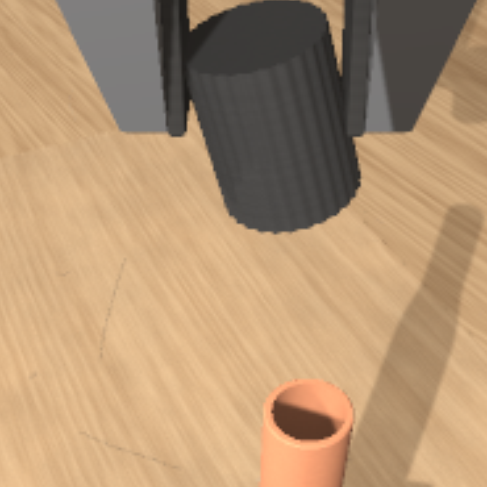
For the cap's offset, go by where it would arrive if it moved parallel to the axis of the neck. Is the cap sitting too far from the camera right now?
Yes
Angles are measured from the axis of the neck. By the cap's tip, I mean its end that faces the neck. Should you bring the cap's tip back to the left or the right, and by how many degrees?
The left, 14°
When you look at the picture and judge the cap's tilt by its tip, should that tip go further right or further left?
The tip should go further left.
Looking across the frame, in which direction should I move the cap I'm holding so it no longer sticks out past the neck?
To the right.
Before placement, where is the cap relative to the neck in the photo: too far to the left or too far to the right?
It's too far to the left.
